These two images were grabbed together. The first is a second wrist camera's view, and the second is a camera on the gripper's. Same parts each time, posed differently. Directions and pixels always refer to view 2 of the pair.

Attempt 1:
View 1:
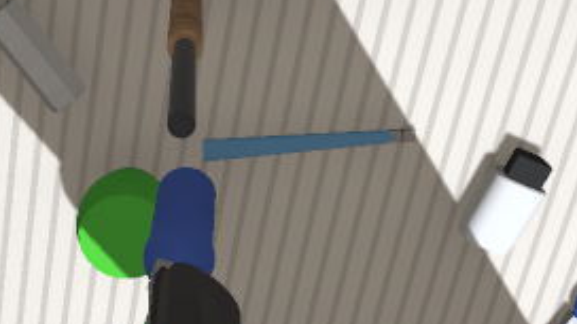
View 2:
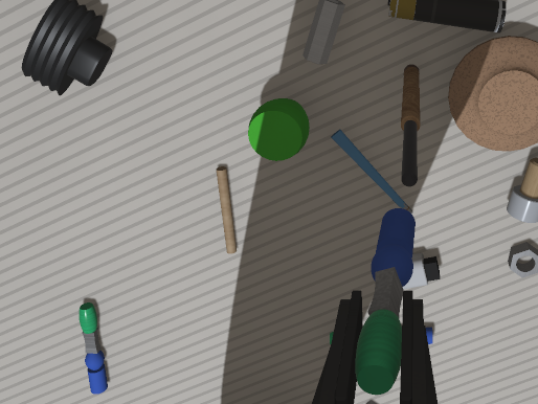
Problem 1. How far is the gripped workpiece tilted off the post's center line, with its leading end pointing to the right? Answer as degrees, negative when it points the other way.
3

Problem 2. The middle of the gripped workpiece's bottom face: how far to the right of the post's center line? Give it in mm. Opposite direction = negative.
-3.2

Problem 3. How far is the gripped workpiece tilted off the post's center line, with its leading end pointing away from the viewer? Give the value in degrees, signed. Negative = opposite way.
1

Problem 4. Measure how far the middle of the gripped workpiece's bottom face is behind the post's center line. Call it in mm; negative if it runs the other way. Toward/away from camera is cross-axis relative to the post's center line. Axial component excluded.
4.1
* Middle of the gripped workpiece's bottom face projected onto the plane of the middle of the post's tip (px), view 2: (400,190)
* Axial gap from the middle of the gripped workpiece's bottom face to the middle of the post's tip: 24.2 mm

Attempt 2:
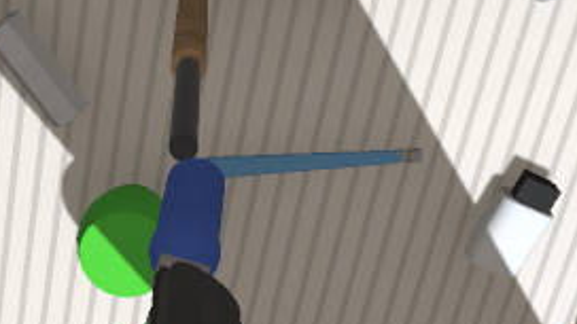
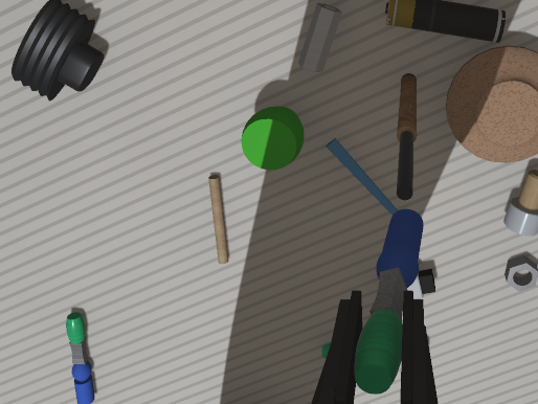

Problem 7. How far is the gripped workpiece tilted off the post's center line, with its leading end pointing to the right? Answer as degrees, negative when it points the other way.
5

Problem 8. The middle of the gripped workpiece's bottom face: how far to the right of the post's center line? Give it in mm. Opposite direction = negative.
1.1

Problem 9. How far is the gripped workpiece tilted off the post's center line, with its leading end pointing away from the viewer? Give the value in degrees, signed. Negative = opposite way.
0

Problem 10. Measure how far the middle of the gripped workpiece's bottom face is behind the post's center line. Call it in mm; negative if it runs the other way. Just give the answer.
2.7
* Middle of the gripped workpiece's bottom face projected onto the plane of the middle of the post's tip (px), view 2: (407,201)
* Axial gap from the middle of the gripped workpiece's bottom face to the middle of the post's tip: 16.8 mm

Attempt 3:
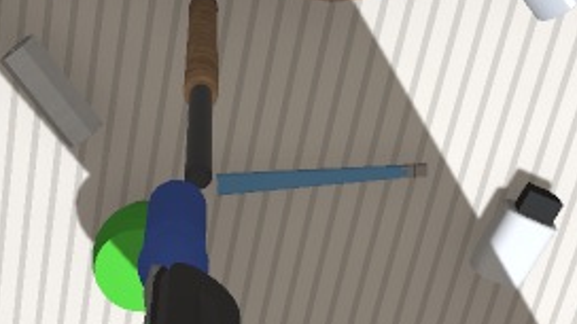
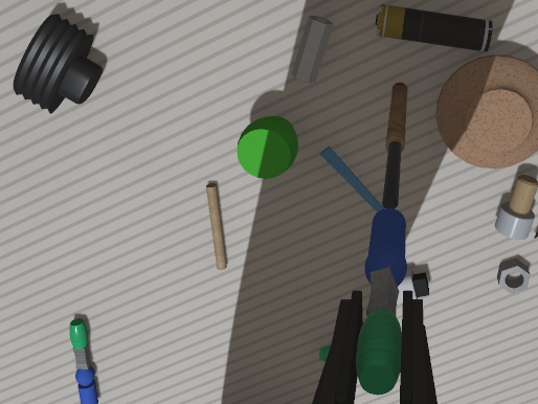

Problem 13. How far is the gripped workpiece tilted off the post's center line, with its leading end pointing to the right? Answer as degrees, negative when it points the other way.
0

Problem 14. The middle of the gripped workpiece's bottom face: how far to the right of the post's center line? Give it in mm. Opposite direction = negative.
0.2

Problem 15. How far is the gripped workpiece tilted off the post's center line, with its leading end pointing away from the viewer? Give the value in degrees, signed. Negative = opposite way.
0

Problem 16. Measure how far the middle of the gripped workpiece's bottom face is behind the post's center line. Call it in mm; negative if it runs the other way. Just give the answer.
-5.1
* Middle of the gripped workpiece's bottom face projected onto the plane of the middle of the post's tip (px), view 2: (391,192)
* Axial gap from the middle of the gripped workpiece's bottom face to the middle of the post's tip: 23.5 mm

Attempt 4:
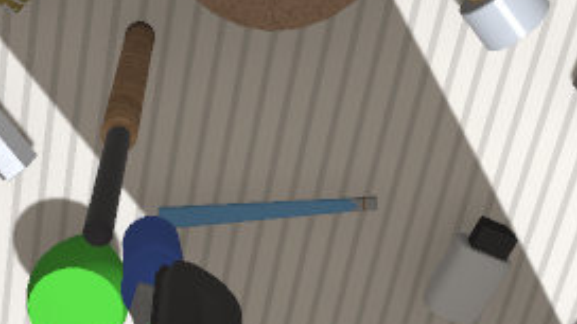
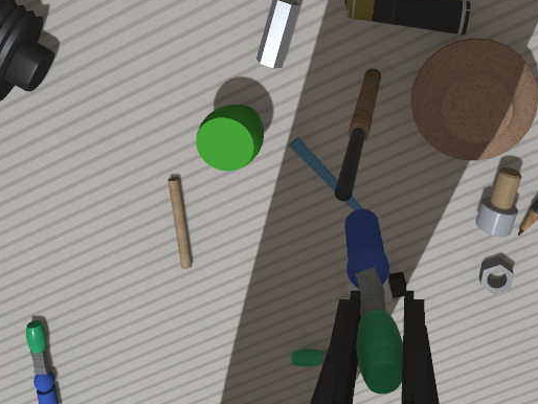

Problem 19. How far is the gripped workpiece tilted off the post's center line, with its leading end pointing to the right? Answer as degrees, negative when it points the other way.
-8

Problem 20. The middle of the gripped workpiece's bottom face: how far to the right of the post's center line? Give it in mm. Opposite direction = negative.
8.1

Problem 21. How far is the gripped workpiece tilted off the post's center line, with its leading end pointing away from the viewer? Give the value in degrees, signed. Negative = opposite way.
2

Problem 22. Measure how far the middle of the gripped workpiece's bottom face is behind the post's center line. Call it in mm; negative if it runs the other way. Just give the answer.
7.2
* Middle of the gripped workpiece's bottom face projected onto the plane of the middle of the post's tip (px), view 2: (362,218)
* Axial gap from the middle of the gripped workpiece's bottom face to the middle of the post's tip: 3.7 mm

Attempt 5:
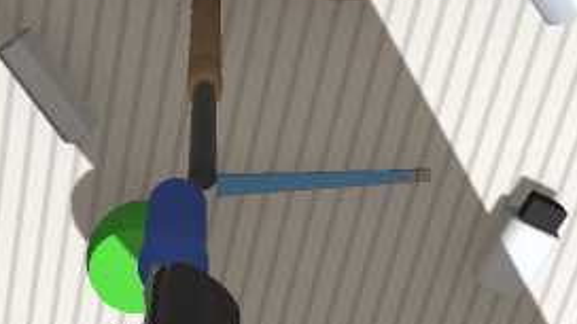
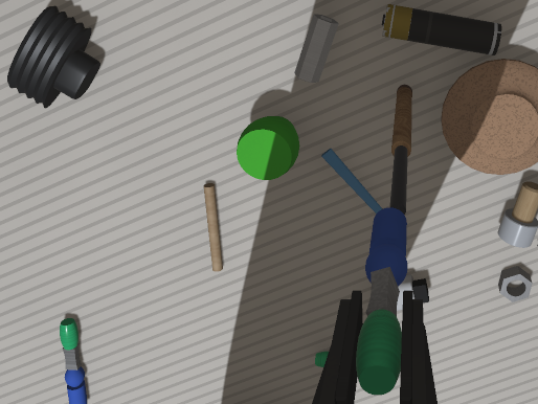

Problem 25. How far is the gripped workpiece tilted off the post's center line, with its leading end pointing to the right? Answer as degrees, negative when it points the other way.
0

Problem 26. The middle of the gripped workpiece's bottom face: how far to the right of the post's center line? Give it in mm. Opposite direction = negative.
-2.4

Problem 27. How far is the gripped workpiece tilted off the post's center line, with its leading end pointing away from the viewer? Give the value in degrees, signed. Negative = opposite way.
0

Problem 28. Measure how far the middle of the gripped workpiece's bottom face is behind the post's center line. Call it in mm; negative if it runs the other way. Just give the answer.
-4.1
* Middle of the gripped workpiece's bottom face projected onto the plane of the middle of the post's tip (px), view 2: (391,201)
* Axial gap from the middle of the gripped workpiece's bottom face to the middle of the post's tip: 15.3 mm
